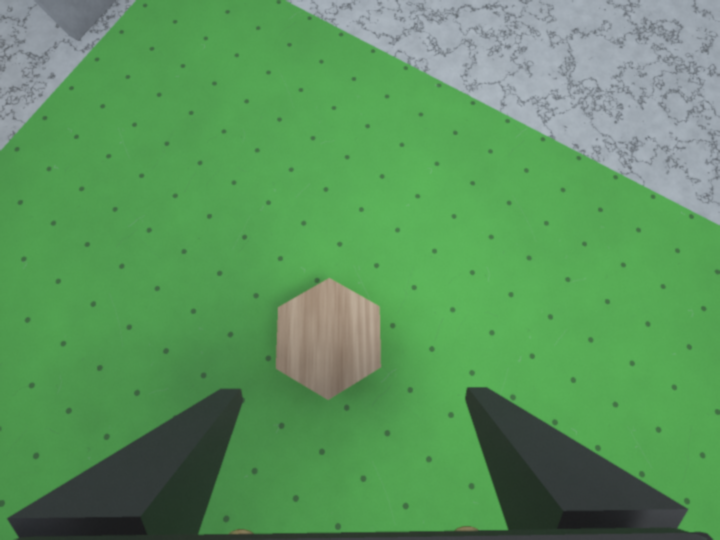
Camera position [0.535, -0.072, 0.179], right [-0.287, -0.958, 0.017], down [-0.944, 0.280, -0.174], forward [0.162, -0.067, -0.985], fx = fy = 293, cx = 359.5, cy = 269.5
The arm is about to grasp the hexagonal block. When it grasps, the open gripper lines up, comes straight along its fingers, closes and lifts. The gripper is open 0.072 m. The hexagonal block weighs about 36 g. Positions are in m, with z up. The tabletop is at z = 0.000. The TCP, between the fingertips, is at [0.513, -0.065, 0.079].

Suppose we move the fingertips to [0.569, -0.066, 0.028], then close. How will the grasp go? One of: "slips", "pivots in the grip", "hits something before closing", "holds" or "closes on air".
closes on air

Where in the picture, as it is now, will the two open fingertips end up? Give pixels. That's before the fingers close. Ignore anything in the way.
[257, 261] and [394, 262]

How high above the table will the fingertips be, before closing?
0.028 m

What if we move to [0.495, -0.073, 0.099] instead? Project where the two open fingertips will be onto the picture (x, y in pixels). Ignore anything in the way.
[261, 480] and [551, 476]

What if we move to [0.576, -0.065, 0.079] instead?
[203, 215] and [405, 216]

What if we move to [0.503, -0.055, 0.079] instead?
[216, 437] and [445, 435]

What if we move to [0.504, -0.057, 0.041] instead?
[262, 398] and [424, 397]

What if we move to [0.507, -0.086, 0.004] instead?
[329, 362] and [454, 361]

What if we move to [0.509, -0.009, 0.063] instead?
[108, 443] and [308, 441]

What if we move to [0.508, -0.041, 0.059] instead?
[201, 416] and [391, 415]

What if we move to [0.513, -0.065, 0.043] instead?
[273, 374] and [435, 373]
